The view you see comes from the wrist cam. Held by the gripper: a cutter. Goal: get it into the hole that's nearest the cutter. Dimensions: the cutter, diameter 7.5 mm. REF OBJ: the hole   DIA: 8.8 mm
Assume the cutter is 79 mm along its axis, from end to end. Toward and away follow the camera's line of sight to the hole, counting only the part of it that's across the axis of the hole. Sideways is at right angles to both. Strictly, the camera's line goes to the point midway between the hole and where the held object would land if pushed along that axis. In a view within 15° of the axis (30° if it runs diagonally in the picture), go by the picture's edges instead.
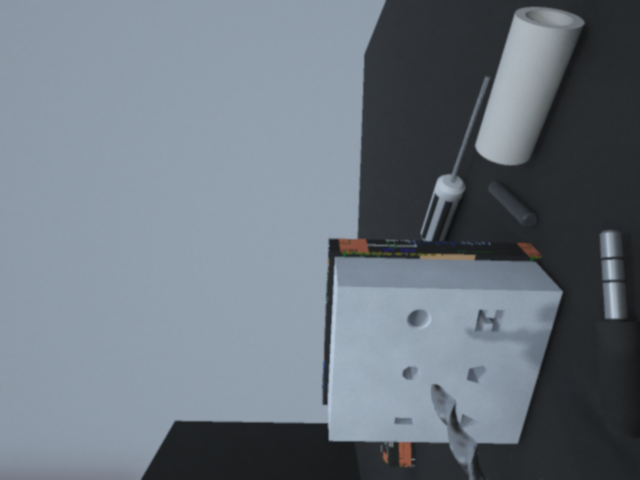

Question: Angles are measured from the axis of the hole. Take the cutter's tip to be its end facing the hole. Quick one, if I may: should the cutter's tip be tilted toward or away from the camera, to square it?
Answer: Toward

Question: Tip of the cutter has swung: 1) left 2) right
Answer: 1

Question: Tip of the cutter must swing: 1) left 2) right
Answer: 2

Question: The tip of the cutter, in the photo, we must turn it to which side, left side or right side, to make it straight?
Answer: right

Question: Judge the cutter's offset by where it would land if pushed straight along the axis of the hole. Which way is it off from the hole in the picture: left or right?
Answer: Left

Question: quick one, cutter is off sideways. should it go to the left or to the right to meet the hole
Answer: to the right

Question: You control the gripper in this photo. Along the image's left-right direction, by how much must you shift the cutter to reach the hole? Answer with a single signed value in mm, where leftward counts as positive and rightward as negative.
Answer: -2 mm
